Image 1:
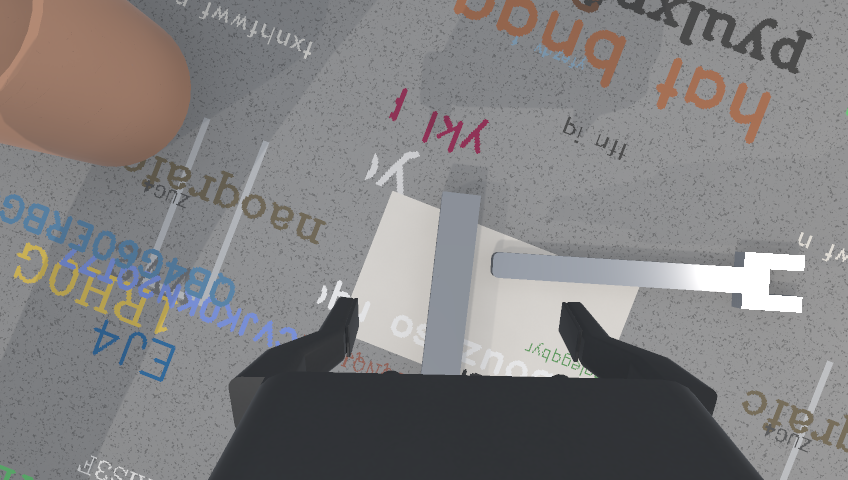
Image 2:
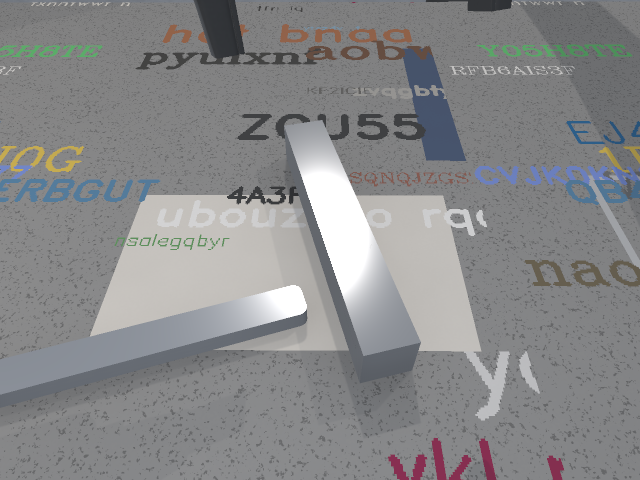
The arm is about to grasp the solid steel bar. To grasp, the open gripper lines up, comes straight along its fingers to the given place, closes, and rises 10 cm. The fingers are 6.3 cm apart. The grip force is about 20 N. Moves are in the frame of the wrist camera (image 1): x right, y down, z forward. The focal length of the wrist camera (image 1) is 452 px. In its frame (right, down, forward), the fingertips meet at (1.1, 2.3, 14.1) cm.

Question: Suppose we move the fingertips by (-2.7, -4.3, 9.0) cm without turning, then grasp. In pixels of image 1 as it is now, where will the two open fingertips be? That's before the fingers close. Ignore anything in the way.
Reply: (332, 201) and (454, 203)

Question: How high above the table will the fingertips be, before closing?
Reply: 0.6 cm

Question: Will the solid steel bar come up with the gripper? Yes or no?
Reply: No
